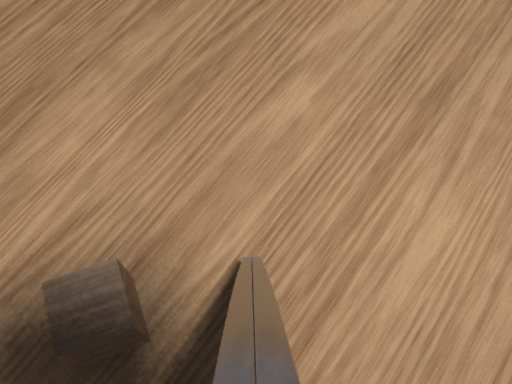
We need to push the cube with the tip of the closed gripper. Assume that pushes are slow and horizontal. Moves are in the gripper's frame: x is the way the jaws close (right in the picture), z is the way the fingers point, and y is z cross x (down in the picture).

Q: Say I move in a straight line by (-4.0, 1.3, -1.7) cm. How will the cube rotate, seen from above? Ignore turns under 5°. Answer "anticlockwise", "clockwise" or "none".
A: clockwise
